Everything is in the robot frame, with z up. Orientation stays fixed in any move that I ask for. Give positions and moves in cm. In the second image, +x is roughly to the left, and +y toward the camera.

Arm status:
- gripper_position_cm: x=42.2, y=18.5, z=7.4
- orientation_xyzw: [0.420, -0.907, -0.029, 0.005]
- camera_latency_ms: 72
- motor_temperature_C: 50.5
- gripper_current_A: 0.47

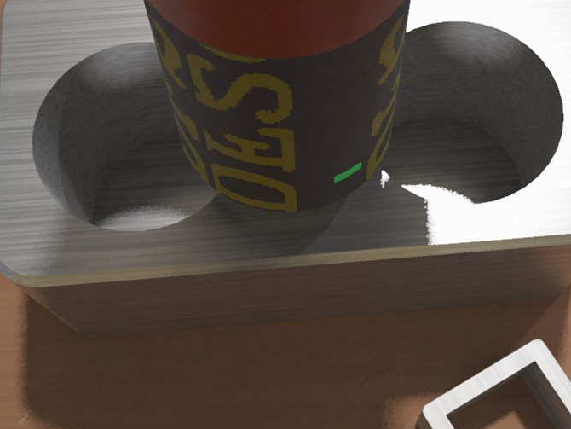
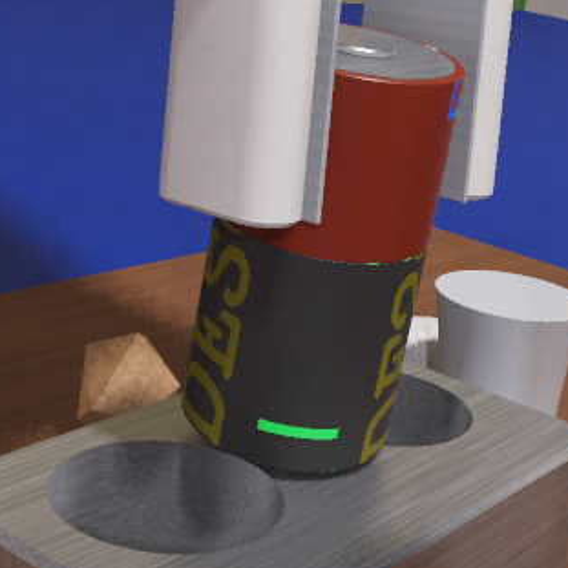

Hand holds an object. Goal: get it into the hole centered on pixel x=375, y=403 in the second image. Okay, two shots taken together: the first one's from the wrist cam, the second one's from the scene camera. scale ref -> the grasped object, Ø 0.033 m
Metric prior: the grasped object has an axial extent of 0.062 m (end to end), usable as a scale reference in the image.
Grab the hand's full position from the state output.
x=42.2, y=18.5, z=7.4
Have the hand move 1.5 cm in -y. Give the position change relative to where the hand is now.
x=0.0, y=-1.5, z=0.0
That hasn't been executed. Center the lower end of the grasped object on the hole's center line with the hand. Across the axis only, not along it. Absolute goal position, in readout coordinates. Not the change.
x=40.7, y=16.7, z=7.4
